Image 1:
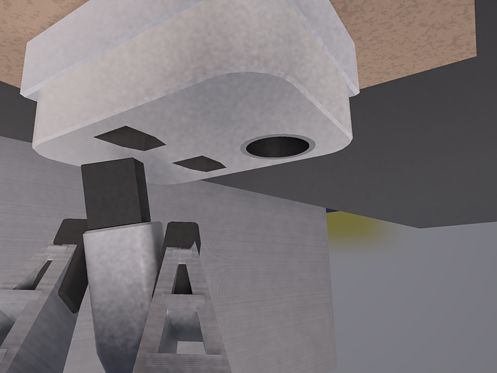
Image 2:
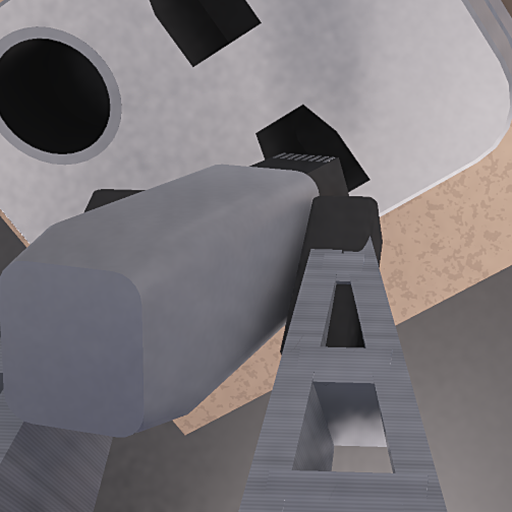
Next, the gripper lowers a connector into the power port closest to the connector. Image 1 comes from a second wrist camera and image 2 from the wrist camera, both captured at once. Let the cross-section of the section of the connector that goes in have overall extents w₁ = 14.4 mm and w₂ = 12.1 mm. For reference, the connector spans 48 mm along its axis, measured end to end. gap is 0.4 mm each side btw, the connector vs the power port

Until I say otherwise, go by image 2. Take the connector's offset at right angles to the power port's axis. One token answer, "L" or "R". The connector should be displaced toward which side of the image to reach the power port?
L

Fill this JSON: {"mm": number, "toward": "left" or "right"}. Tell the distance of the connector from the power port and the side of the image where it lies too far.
{"mm": 2.3, "toward": "right"}

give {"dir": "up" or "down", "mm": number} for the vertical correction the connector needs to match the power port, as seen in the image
{"dir": "up", "mm": 3.9}

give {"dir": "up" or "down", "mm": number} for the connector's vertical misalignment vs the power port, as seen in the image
{"dir": "down", "mm": 3.9}

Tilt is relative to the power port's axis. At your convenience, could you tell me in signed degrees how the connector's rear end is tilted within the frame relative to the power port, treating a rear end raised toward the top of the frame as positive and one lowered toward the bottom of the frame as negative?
+9°

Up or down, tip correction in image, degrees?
Up 9°

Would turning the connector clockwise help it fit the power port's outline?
No.

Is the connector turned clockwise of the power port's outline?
Yes.

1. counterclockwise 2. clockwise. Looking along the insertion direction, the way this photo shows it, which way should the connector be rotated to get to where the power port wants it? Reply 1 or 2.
1

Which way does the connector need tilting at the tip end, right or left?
Left

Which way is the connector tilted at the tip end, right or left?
Right

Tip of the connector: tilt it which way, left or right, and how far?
7° to the left
